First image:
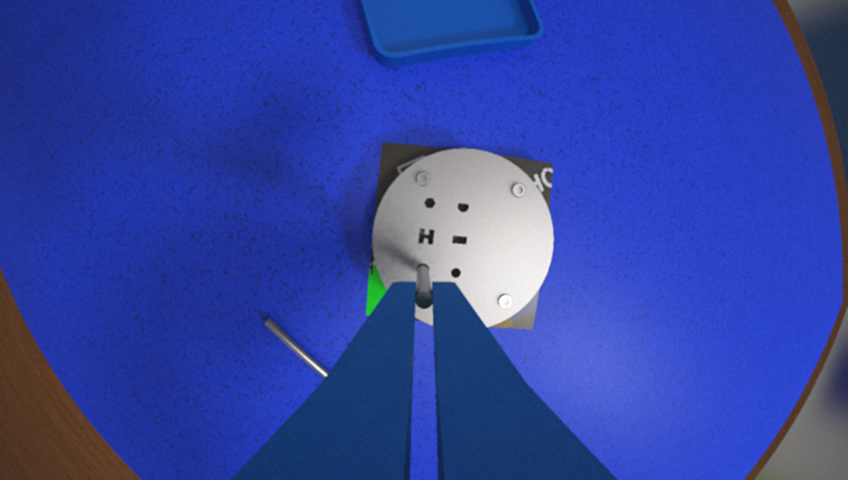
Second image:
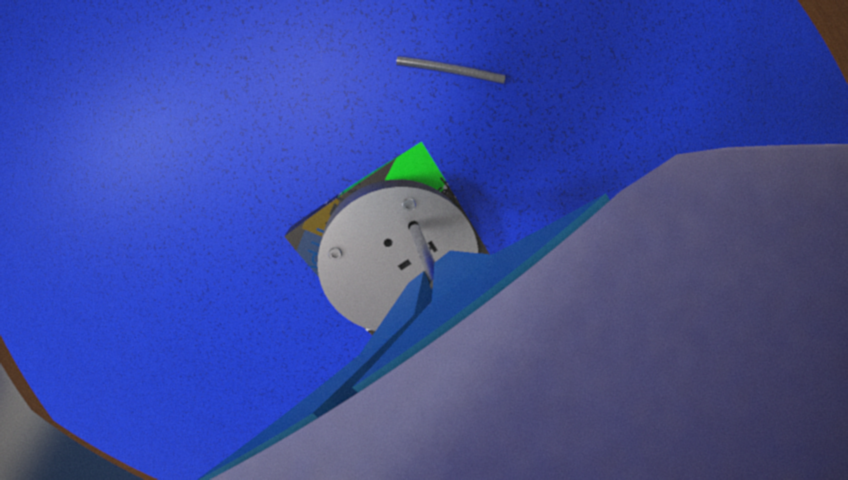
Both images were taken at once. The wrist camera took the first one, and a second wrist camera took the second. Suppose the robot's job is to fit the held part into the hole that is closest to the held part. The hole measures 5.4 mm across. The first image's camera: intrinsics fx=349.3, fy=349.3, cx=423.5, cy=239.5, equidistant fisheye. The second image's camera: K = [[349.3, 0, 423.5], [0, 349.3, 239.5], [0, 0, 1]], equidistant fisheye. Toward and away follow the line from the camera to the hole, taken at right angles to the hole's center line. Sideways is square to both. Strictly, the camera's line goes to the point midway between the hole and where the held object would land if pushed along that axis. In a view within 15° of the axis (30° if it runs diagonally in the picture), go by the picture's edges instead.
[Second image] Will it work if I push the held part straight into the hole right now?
Yes. It's lined up and straight, so slide it straight in.
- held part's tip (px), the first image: [422, 271]
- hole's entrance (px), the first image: [422, 269]
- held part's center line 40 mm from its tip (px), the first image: [423, 292]
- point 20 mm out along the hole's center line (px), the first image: [422, 278]
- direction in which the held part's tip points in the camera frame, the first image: [-0.01, -0.07, 1.00]
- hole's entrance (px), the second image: [413, 226]
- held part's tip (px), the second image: [414, 229]
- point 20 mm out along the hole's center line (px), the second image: [420, 242]
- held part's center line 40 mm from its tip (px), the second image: [431, 270]
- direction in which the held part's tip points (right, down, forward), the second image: [-0.17, -0.38, 0.91]
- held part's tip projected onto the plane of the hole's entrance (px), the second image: [413, 226]
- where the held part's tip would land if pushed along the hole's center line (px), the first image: [422, 269]
